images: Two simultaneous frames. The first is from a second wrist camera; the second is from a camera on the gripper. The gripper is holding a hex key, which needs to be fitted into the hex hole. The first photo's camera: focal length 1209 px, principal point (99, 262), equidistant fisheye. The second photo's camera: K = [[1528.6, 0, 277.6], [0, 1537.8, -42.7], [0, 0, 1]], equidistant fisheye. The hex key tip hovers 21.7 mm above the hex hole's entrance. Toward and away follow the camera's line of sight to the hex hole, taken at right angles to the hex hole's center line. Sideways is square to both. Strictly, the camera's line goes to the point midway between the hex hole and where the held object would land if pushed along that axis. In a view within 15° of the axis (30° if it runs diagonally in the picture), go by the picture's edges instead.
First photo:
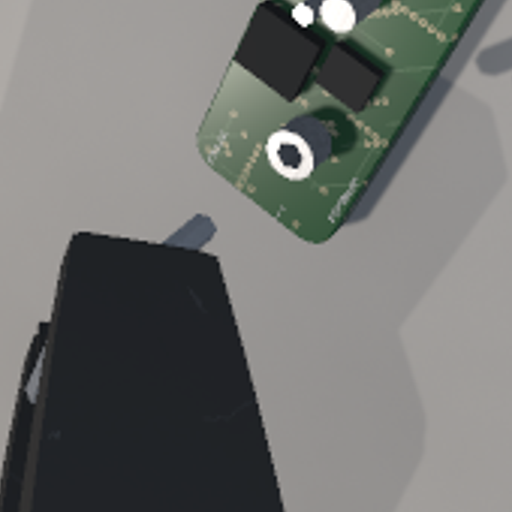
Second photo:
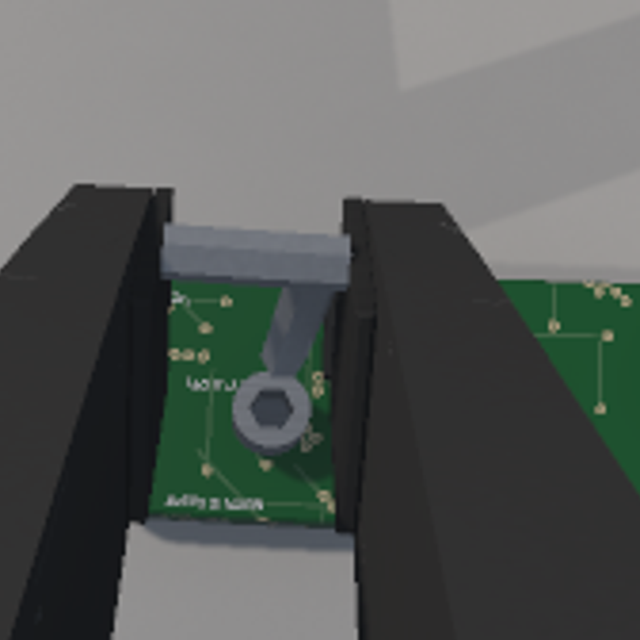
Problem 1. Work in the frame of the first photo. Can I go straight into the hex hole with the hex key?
Yes. It's lined up and straight, so guide it straight in.
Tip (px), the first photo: (205, 225)
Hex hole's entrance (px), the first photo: (289, 155)
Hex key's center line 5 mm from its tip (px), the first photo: (184, 243)
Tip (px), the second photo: (283, 358)
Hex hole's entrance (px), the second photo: (271, 408)
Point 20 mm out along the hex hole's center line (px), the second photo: (282, 365)
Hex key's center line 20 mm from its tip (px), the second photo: (305, 300)
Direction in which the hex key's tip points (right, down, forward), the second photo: [-0.08, 0.46, 0.89]
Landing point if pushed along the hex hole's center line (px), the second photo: (271, 405)
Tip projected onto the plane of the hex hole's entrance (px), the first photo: (288, 154)
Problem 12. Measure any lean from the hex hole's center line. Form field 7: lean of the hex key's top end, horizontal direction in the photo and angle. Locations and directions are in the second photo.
Right, 2°
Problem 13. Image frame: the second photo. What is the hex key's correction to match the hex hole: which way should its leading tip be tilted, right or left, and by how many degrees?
Right, 2 degrees
